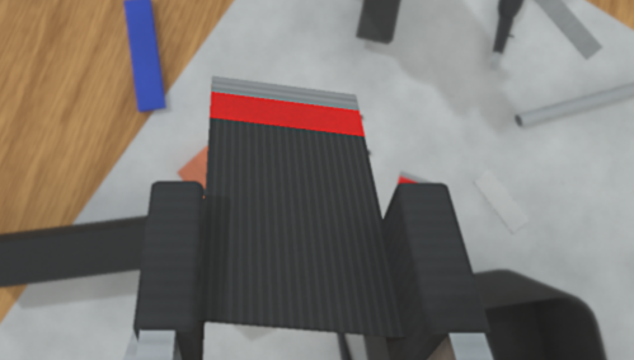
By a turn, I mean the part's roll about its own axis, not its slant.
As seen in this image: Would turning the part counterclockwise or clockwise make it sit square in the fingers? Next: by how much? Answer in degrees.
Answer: 10° counterclockwise

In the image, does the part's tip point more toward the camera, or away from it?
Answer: Away

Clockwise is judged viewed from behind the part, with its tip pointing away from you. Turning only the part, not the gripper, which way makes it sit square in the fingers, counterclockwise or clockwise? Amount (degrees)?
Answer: 10° counterclockwise

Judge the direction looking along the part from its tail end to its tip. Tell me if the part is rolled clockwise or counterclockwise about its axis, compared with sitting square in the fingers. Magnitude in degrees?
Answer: 10° clockwise
